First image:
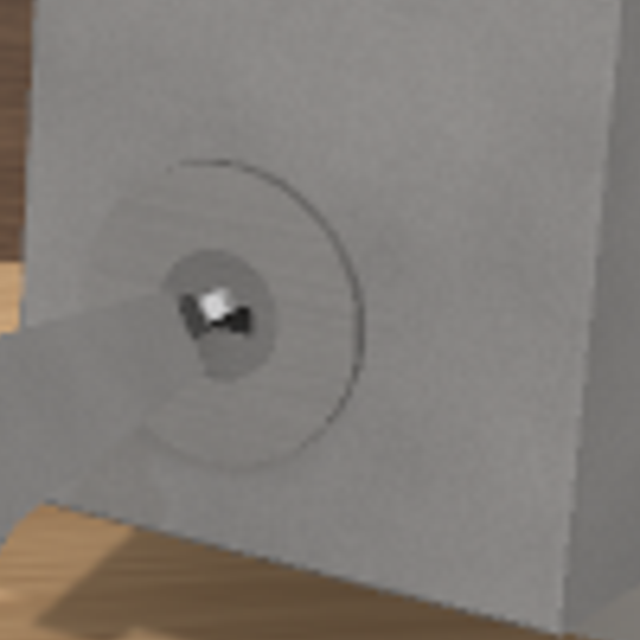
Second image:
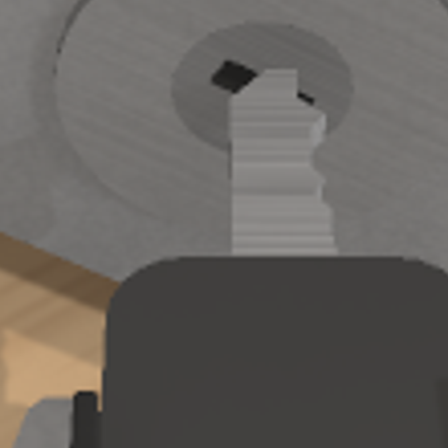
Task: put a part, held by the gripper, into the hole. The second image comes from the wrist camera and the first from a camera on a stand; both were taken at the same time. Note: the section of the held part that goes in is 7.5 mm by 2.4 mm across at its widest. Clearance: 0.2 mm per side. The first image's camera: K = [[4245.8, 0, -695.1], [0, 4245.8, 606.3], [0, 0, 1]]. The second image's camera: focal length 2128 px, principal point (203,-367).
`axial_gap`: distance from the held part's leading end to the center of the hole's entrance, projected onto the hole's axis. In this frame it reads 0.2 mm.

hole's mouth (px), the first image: (217,315)
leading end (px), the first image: (223,301)
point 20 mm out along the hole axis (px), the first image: (110,366)
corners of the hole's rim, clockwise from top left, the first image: (183,294), (253,309), (251,335), (182,320)
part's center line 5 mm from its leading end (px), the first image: (196,313)
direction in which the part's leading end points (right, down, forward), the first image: [0.66, -0.29, 0.69]
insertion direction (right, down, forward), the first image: [0.66, -0.29, 0.69]
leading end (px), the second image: (280,81)
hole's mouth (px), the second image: (262,90)
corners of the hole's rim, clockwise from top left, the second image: (227,58), (316,99), (296,122), (207,81)
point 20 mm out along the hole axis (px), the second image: (269,304)
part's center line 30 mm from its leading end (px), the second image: (295,423)
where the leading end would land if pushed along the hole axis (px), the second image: (280,80)
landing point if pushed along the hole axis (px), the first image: (223,301)
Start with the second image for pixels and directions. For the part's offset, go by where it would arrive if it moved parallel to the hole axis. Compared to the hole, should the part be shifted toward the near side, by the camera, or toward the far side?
Toward the far side, 1.0 mm.
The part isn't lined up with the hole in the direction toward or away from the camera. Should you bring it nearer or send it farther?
Farther
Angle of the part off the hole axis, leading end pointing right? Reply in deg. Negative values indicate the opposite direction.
0.0
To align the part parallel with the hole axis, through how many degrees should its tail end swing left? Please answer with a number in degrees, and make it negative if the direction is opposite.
0.0
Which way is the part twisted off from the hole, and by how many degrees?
Counterclockwise, 31.7°
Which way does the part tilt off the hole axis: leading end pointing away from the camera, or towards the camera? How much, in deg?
0.0°
